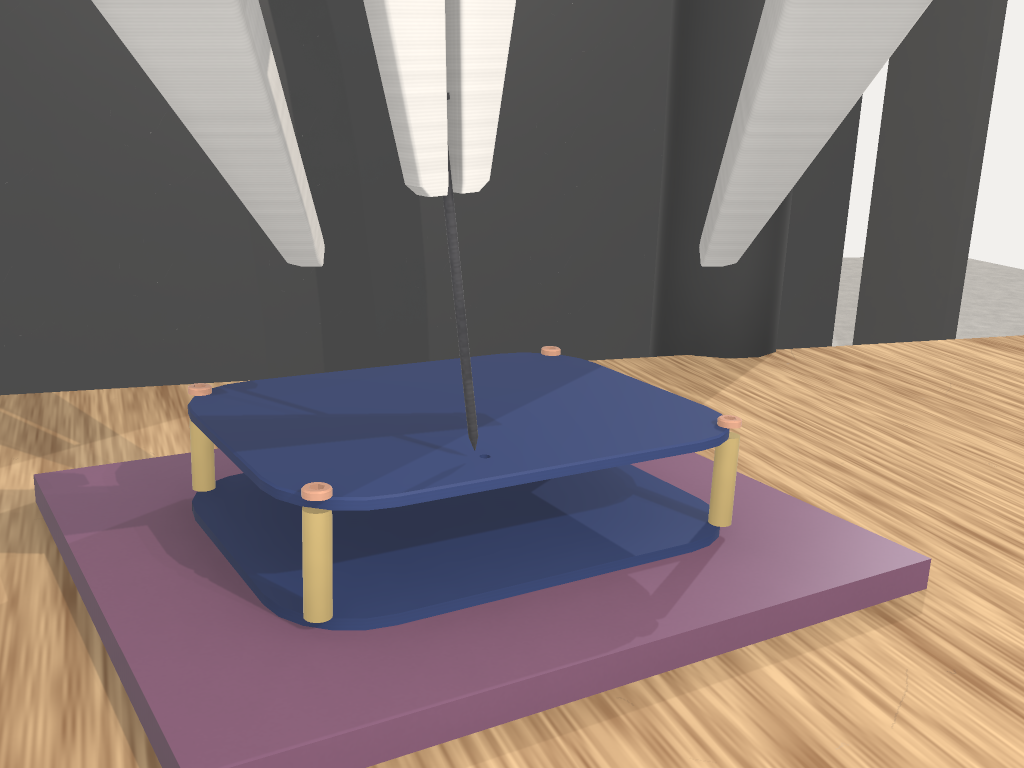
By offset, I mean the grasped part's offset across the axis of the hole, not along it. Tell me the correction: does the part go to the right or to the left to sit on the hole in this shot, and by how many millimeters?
To the right, 1.9 millimeters
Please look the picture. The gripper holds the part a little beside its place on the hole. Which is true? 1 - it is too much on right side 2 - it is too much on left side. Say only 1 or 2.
2
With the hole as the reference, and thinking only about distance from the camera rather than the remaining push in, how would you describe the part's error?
Closer to the camera than the target
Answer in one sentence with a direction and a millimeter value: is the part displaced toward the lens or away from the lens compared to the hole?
It is displaced 1.4 mm toward the lens.
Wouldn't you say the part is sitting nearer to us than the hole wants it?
Yes
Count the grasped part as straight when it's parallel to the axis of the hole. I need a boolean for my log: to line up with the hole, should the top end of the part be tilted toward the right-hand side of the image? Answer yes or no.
yes
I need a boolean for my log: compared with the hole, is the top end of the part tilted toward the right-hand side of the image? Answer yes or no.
no
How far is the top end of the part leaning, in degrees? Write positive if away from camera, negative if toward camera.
-5°
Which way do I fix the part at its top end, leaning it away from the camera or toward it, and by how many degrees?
Away from the camera, 5°
